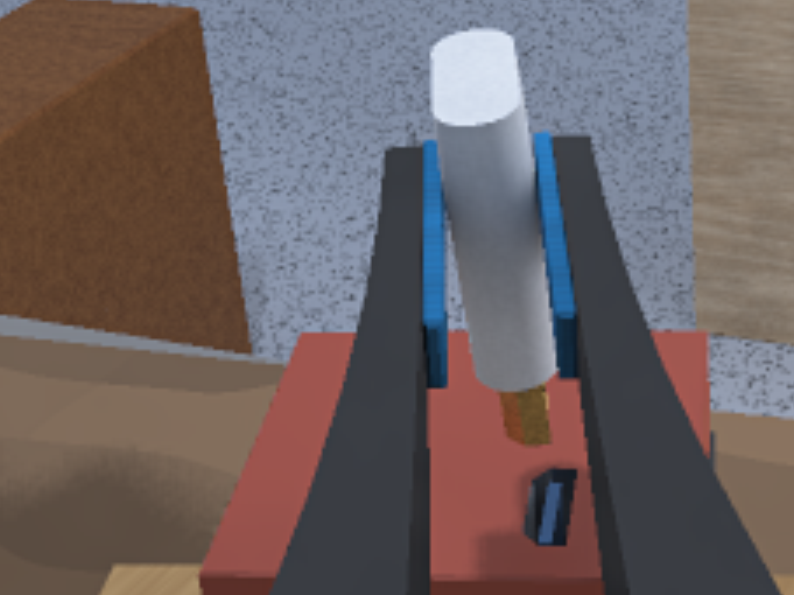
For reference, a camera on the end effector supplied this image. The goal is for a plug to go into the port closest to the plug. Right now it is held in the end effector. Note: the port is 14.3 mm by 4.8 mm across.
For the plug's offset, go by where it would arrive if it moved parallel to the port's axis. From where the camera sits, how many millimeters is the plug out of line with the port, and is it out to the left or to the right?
1.7 mm, to the left
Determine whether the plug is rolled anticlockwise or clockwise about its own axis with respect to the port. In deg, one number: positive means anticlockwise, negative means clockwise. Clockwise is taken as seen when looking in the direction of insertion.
9
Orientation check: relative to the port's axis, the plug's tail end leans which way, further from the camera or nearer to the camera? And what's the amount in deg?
nearer, 5°
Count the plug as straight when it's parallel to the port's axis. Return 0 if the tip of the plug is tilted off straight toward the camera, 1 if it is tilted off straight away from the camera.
1
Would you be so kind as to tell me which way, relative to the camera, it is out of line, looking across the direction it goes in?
Away from the camera
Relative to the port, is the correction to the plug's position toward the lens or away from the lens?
Toward the lens
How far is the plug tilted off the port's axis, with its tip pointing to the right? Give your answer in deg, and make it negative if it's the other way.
4
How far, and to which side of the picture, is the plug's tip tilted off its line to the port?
4° to the right
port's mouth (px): x=549, y=505
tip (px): x=525, y=406
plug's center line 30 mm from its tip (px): x=486, y=153
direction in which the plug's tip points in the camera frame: [0.15, 0.82, 0.55]
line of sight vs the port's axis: 56°
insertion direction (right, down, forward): [0.09, 0.87, 0.48]
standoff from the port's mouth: 11.4 mm
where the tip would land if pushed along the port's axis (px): x=533, y=499
